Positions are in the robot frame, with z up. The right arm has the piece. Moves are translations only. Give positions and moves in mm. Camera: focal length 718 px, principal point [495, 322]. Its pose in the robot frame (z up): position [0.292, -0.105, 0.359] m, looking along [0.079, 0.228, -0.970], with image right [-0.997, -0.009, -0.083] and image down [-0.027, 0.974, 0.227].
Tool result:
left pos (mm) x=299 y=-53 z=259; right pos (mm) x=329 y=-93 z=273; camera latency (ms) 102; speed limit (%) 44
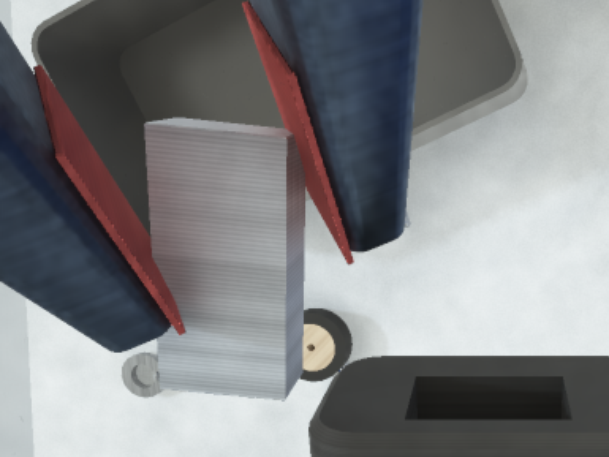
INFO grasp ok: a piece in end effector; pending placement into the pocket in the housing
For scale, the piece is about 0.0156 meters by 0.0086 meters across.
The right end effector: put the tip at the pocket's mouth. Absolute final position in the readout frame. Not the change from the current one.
x=296 y=-92 z=273
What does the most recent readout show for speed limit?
44%
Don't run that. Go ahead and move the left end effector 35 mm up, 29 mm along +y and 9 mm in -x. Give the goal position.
x=290 y=-24 z=294
